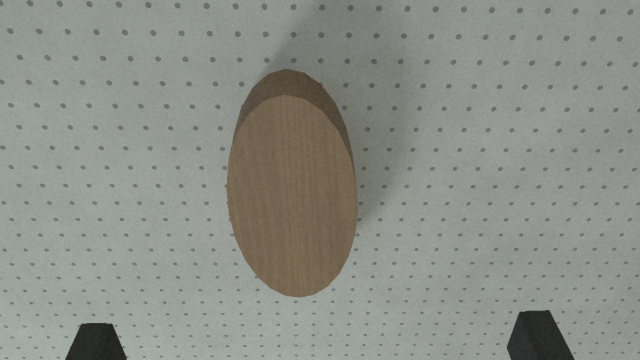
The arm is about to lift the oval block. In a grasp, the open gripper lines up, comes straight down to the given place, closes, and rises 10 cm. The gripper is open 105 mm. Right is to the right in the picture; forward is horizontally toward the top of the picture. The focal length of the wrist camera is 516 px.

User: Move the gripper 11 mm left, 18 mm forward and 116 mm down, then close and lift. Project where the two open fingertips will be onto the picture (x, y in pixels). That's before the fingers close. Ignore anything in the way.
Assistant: [160, 77] and [409, 72]

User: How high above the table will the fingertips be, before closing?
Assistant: 6 mm

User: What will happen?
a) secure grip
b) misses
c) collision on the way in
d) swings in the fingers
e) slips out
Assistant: e

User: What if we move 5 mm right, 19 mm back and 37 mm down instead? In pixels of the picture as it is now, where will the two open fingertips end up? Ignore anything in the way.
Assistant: [176, 280] and [478, 272]
